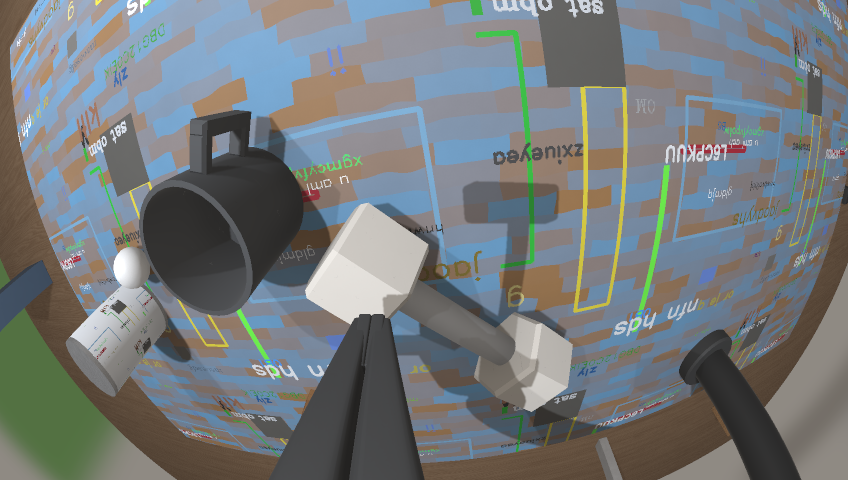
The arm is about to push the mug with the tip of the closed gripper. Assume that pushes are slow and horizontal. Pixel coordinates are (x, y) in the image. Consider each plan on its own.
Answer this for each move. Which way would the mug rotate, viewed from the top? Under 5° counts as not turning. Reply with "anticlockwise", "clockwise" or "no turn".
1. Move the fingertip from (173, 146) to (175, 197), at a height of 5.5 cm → anticlockwise
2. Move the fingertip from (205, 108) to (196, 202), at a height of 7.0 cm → no turn
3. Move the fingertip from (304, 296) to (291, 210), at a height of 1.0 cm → anticlockwise
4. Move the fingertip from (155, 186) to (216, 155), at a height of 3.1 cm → clockwise
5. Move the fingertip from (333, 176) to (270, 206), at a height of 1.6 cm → clockwise
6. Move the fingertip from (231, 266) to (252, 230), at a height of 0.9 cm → anticlockwise
